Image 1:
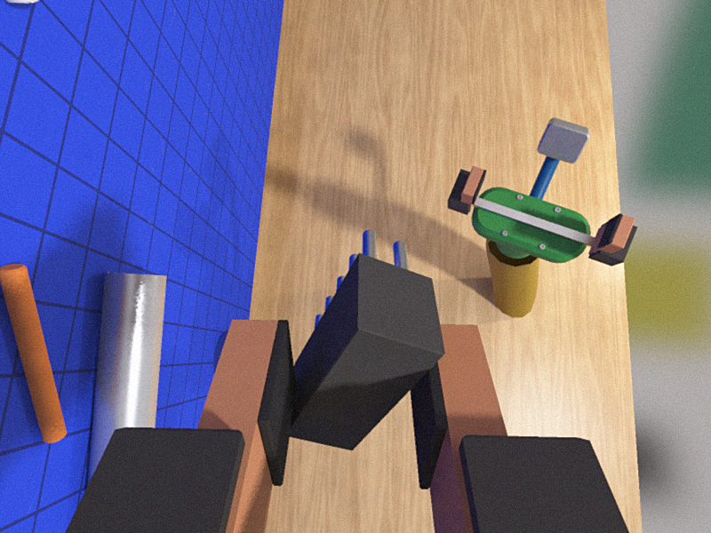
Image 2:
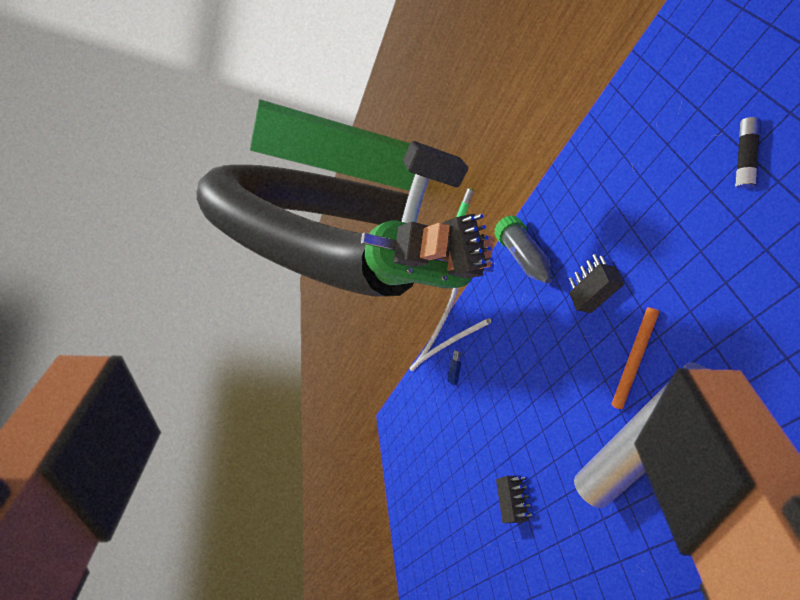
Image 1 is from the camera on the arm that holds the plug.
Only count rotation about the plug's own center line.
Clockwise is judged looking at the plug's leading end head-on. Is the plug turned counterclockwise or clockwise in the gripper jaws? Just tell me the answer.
Counterclockwise
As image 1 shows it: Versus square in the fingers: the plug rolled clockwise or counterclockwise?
Clockwise
